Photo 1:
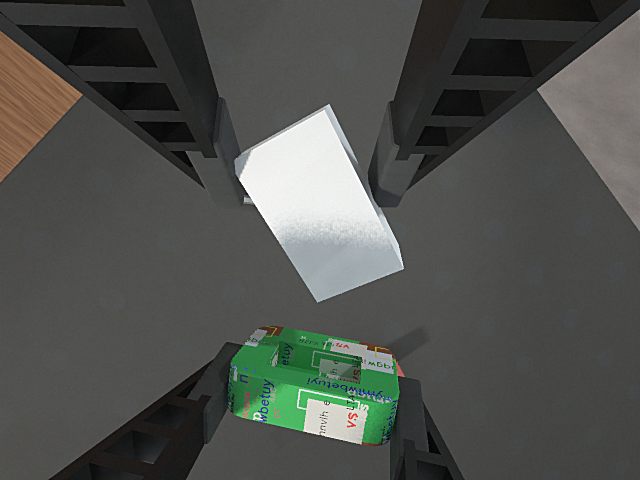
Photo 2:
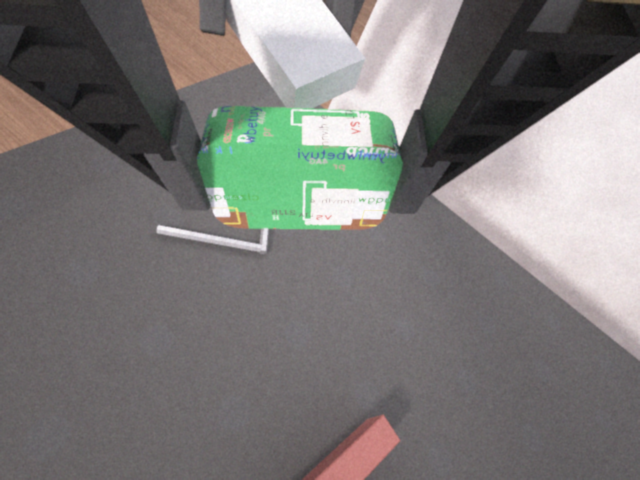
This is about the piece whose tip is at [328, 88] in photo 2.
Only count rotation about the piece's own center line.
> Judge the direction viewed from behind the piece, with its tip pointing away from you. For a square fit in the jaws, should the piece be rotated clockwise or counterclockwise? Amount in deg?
counterclockwise, 9°
